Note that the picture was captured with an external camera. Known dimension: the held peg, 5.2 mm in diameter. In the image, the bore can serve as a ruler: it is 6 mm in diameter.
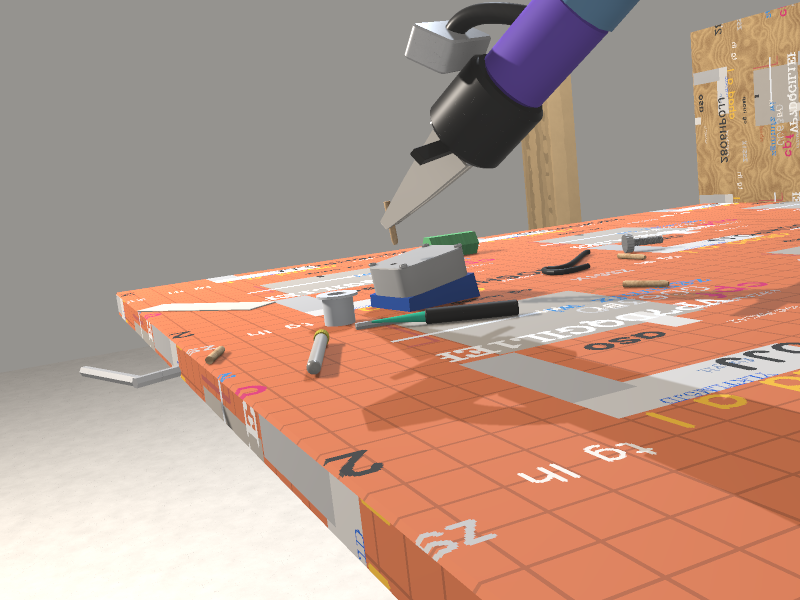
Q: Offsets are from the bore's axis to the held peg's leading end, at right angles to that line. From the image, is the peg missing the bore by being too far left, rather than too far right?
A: No
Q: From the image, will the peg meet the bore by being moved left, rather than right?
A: Yes
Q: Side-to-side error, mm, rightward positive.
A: 5.0 mm
